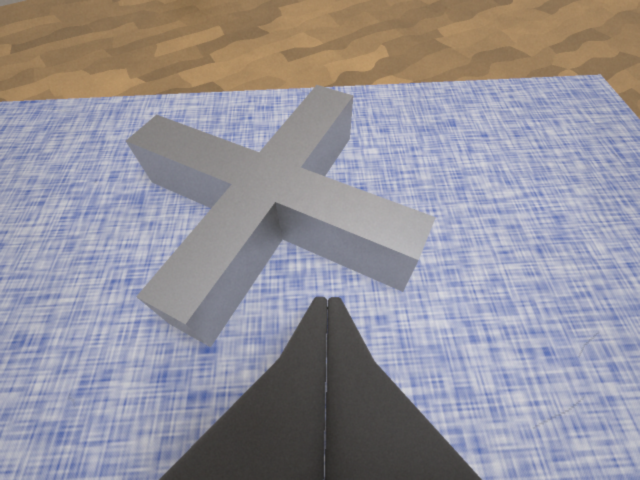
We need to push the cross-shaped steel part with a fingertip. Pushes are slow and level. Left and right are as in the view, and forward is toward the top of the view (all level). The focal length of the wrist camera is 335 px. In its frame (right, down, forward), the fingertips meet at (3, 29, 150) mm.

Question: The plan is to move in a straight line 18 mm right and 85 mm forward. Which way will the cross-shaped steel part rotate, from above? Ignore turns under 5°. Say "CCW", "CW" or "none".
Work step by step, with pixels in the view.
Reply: The push goes from (327, 305) to (356, 166).
In the view, it goes mostly up.
The center of mass is at (271, 197). Projected to the push's height, it's at (270, 193).
The push's line passes right of the center of mass.
Pushing up, right of the center of mass, turns it counterclockwise.
Answer: CCW

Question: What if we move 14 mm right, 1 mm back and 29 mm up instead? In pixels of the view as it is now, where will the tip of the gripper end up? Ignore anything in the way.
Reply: (365, 278)

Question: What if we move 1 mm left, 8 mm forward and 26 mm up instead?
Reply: (326, 262)
